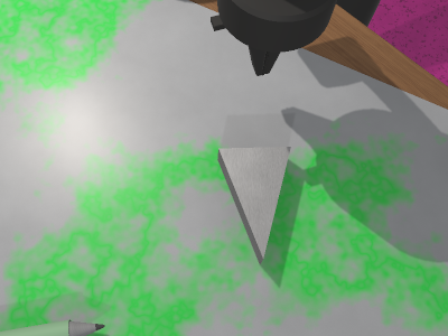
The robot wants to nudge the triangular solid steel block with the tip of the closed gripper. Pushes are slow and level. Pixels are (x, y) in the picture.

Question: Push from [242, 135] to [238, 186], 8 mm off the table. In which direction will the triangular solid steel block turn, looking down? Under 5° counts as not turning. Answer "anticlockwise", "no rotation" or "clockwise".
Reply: anticlockwise
